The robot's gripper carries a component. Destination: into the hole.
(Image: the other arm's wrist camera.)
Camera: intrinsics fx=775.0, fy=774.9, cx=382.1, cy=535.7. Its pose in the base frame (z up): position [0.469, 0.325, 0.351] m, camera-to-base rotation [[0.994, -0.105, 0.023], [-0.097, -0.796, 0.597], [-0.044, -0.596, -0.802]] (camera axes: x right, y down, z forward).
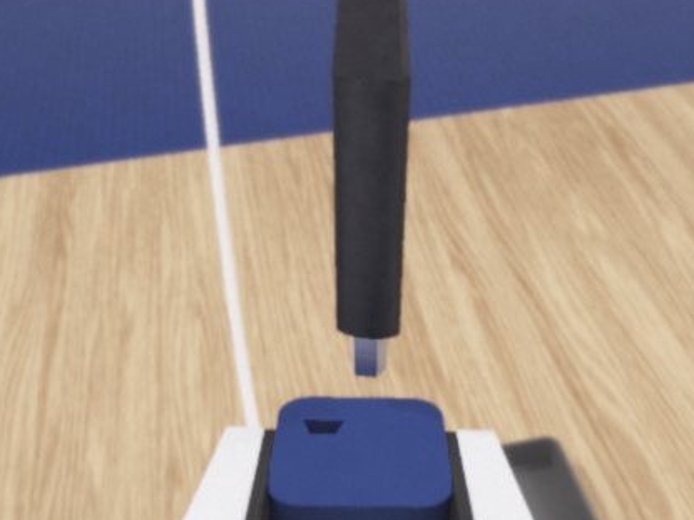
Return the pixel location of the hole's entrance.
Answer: (323, 426)
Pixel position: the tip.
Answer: (367, 372)
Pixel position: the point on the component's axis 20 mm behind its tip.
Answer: (369, 232)
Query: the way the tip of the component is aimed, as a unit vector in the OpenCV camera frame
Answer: [-0.03, 0.75, 0.66]
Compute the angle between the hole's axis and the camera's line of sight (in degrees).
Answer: 57
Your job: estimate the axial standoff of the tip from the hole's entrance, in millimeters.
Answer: 5
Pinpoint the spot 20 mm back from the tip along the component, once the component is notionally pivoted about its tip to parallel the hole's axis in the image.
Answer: (369, 232)
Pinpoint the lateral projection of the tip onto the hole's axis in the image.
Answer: (322, 398)
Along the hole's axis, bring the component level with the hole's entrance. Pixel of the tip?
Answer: (367, 399)
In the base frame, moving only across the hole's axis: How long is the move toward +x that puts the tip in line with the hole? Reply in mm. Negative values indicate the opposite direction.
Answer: -7
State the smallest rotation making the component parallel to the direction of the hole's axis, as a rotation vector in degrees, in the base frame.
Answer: [0, 0, 0]
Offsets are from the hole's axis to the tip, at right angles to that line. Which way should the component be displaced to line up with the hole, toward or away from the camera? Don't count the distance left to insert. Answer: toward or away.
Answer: toward
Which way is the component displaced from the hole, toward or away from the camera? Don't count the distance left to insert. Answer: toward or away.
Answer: away
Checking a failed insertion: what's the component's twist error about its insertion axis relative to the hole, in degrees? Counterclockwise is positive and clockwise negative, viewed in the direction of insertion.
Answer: -11°
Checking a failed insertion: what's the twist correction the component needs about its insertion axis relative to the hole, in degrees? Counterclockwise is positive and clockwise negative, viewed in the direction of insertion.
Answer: 11°
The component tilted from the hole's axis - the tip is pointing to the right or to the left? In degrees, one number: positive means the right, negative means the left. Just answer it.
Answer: 0
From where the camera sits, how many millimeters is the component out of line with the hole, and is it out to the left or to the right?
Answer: 6 mm, to the right
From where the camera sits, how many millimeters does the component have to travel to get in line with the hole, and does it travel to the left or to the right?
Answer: 6 mm, to the left
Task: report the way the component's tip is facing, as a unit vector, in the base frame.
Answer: [-0.09, -0.20, -0.98]
